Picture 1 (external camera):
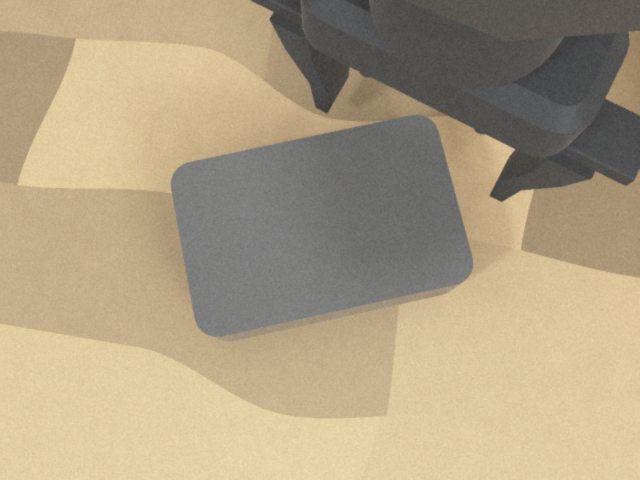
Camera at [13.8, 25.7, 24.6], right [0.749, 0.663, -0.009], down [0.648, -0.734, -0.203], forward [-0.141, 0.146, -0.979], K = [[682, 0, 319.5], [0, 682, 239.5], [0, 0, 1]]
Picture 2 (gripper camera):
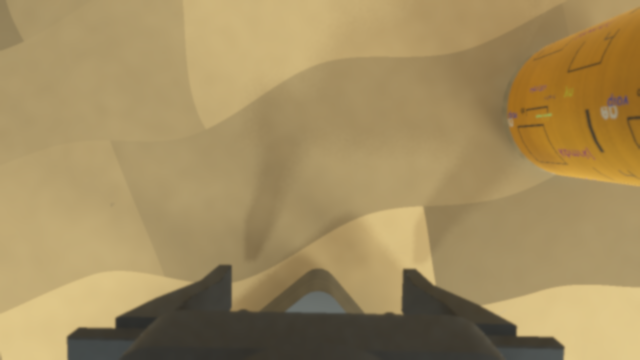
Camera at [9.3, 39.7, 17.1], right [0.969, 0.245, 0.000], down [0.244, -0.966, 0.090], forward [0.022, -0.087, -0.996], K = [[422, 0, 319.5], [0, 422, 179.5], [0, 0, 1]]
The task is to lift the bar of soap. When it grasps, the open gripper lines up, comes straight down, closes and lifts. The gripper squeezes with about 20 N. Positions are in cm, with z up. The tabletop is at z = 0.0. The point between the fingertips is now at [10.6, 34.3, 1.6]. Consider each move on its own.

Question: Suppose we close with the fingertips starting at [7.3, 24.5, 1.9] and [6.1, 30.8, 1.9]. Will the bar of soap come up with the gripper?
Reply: No.

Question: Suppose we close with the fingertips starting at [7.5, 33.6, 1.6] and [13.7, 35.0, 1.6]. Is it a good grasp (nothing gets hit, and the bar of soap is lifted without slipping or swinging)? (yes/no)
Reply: no

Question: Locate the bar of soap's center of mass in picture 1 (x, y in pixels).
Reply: [320, 231]
